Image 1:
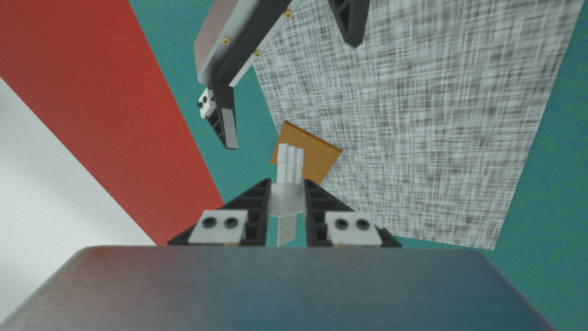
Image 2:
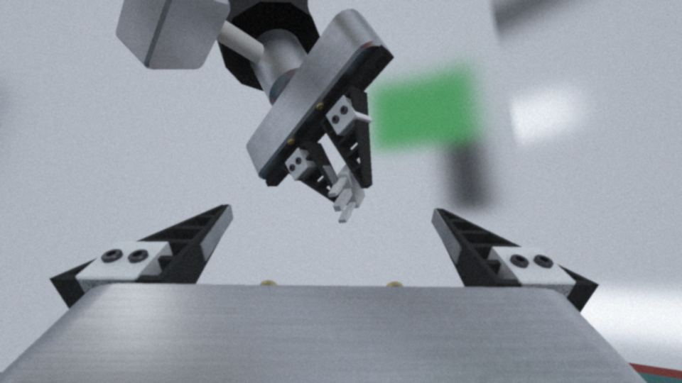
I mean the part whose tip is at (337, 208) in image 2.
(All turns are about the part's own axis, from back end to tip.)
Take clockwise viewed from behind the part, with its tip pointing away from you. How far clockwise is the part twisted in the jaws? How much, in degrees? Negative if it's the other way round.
-29
